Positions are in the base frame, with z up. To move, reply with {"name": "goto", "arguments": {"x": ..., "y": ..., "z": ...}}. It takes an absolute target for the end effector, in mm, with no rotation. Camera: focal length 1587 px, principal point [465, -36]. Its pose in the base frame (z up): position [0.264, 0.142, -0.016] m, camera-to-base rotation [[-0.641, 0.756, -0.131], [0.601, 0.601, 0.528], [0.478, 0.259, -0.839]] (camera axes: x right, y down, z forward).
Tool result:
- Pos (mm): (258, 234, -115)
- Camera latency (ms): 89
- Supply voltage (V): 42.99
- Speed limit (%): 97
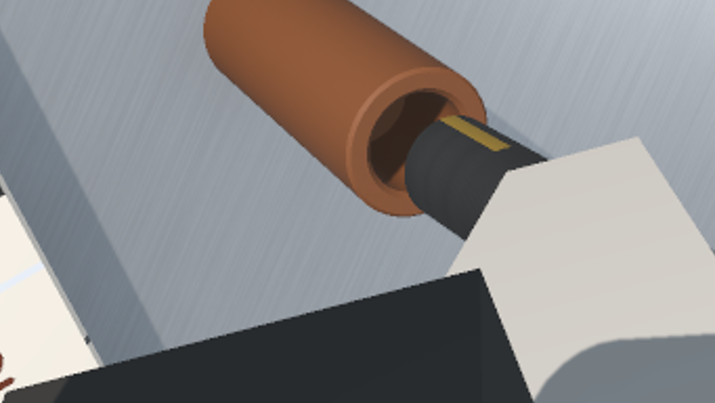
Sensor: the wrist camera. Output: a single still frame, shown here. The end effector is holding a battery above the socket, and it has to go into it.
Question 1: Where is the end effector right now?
(258, 234, -115)

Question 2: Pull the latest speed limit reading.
97%

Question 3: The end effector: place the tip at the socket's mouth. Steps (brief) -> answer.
Now at (258, 234, -115)
Move by (0, 0, -6)
x: 258 + 0 = 258
y: 234 + 0 = 234
z: -115 - 6 = -121
Answer: {"name": "goto", "arguments": {"x": 258, "y": 234, "z": -121}}
